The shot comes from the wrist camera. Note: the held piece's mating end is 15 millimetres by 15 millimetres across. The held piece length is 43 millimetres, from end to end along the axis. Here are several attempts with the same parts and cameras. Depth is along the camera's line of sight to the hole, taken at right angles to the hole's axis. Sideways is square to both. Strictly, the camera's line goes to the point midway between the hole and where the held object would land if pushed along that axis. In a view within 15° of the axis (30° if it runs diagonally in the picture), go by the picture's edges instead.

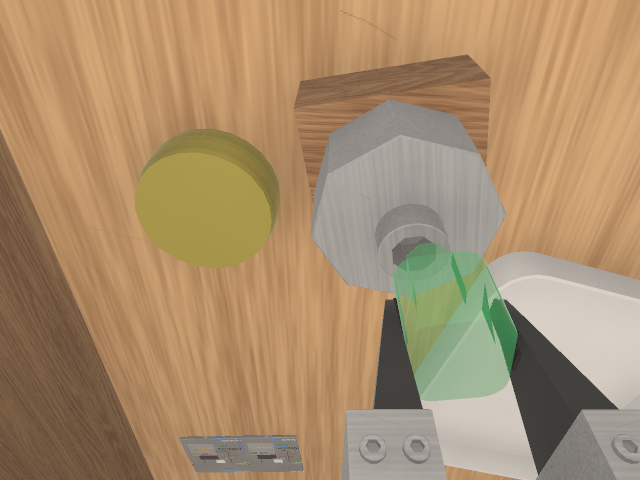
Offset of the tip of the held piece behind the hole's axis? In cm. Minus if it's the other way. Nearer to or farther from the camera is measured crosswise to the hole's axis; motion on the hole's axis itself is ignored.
-0.2
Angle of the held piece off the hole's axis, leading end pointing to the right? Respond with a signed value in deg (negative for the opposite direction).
-1.2

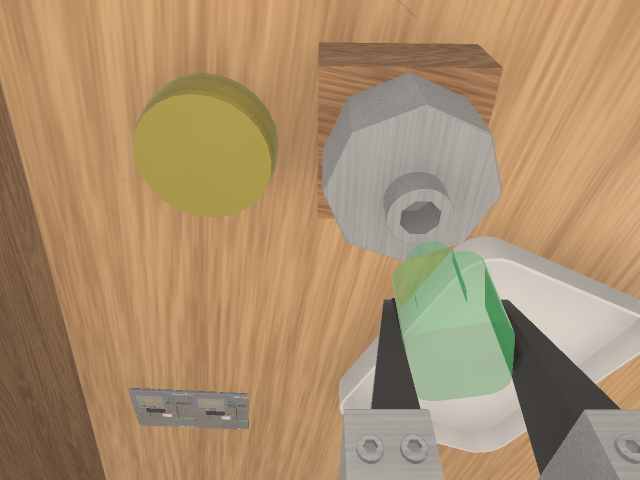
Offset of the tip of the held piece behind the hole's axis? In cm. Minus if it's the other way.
-0.2
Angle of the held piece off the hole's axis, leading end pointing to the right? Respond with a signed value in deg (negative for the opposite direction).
0.6

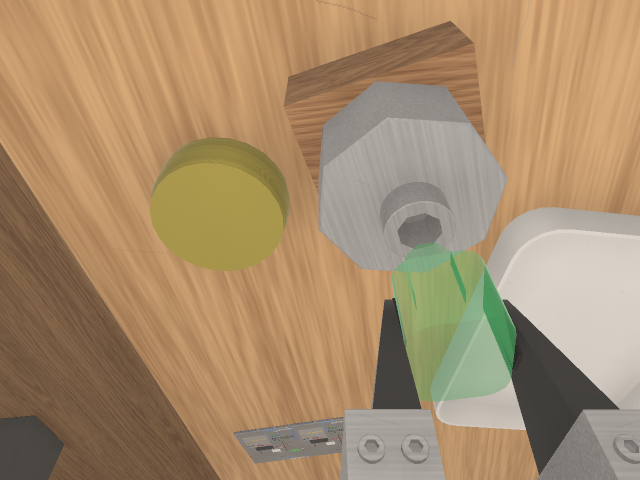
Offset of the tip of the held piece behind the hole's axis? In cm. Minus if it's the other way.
0.2
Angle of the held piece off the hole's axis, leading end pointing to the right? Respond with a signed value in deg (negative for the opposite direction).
-0.5

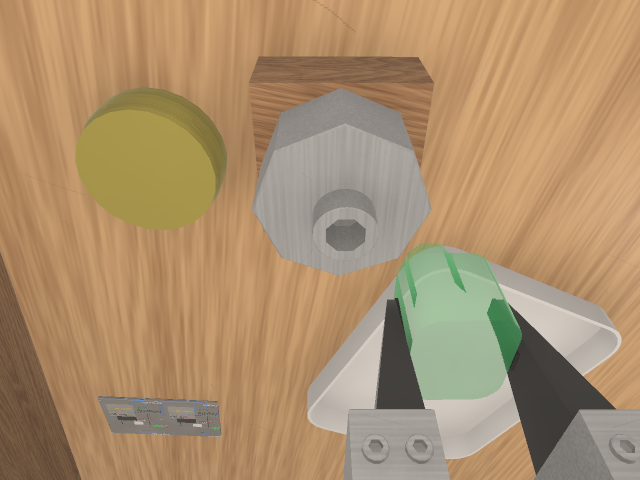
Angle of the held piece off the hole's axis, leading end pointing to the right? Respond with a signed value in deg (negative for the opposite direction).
-0.7

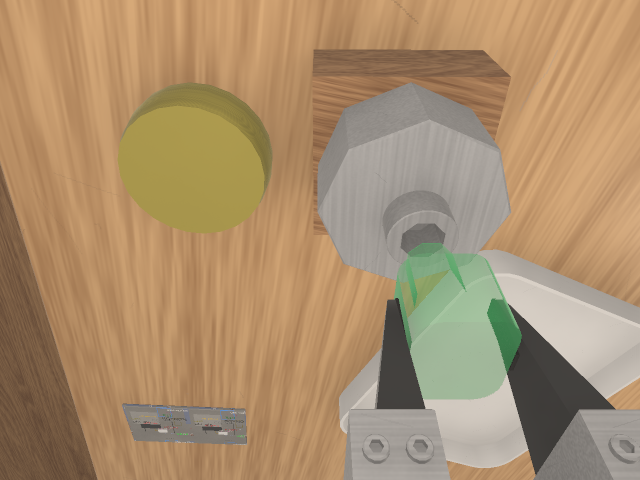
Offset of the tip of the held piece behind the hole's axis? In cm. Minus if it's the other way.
0.0
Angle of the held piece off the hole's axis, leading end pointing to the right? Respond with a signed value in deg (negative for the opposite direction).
0.0

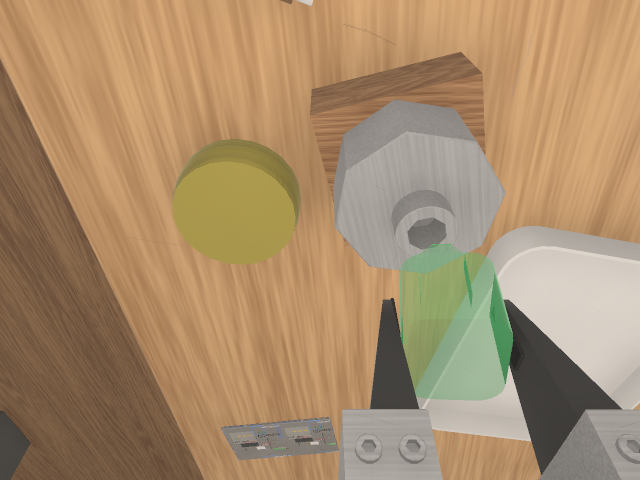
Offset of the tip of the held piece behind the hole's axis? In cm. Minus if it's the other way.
-1.0
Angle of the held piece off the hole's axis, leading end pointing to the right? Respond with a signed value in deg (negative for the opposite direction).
7.0

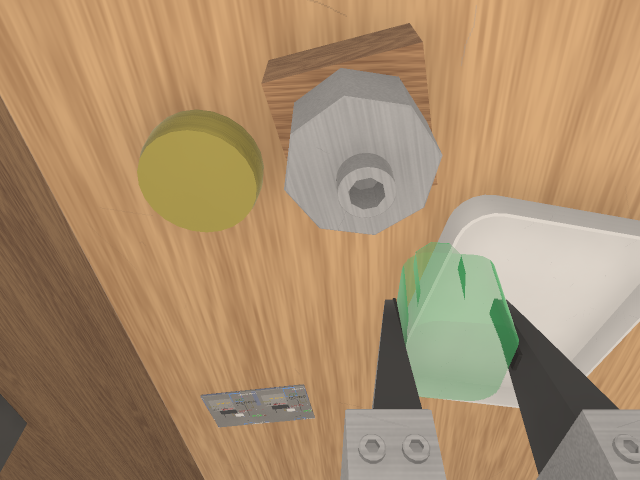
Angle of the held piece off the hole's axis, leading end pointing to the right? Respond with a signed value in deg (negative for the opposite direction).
5.0

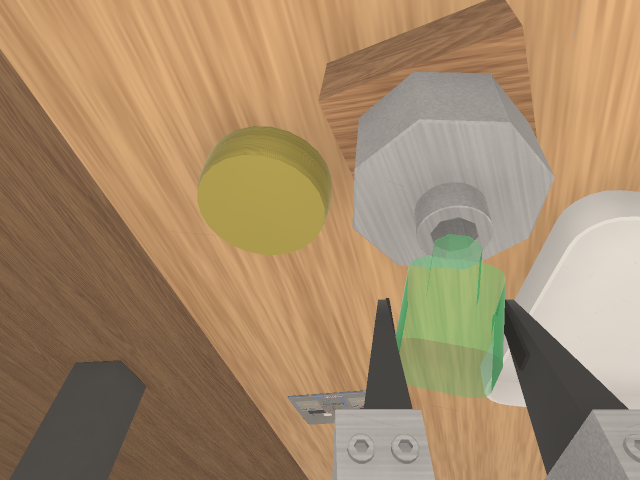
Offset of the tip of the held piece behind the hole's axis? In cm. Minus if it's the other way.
-0.3
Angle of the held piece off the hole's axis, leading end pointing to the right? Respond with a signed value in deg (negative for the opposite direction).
12.0
